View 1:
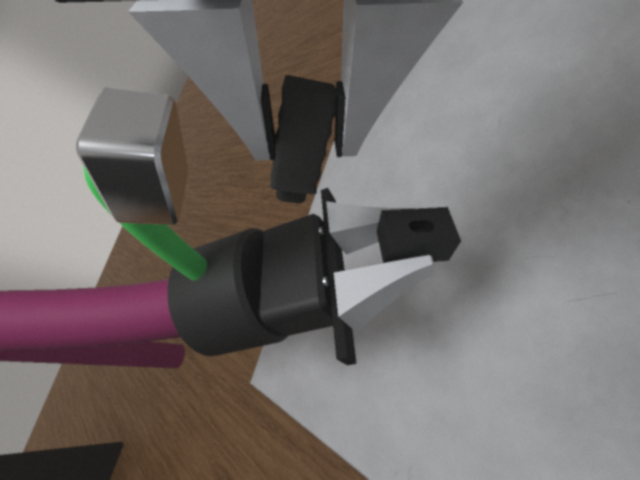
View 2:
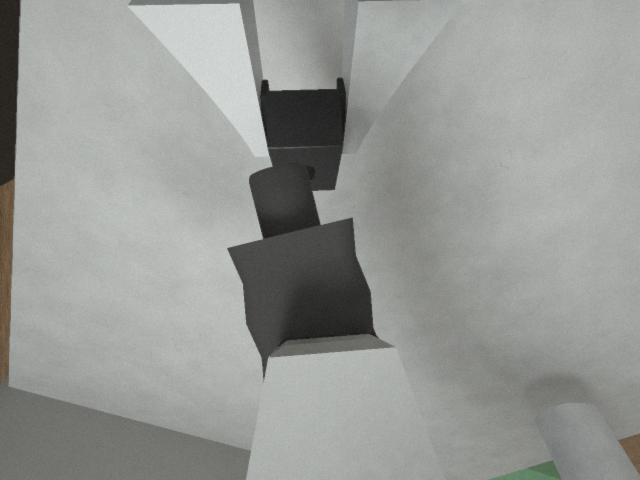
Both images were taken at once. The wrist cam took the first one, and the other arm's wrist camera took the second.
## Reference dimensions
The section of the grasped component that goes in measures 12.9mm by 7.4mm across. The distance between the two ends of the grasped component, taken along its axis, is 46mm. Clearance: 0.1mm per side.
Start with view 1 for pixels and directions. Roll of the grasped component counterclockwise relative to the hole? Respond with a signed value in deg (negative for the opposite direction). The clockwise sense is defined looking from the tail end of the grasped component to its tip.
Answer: 0

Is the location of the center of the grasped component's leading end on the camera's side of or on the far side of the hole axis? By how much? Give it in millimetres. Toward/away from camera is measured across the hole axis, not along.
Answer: Camera's side, 20 mm

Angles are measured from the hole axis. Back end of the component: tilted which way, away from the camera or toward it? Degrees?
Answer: Away from the camera, 15°

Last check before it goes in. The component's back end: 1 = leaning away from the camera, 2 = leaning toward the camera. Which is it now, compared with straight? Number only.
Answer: 1

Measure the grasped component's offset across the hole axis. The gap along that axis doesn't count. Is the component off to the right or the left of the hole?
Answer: It's off to the left.

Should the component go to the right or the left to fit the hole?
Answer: It should go to the right.

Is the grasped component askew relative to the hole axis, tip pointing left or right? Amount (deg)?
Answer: Left, 10°

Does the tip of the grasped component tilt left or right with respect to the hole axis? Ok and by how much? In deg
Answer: Left, 10°

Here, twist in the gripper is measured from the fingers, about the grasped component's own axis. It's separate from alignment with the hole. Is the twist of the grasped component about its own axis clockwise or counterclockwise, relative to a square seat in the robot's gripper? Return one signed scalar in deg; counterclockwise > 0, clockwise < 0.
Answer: +2

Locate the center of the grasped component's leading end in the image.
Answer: (290, 197)

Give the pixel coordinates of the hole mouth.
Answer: (421, 226)

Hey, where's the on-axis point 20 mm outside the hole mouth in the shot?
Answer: (433, 199)

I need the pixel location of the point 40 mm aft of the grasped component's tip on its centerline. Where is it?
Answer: (308, 102)

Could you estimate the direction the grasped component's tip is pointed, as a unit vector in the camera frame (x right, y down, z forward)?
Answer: [-0.21, 0.72, 0.66]

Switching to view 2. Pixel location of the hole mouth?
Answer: (304, 173)

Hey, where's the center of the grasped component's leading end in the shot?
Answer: (278, 175)

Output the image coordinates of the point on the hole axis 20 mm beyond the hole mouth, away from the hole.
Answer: (306, 228)

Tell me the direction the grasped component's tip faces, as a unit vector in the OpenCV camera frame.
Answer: [-0.24, -0.97, -0.03]

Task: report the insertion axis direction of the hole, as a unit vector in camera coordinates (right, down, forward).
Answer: [-0.05, -0.98, 0.21]

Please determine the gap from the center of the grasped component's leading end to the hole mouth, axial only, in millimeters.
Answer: 29 mm

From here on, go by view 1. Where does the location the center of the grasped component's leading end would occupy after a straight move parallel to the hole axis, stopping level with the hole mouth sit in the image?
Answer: (295, 237)
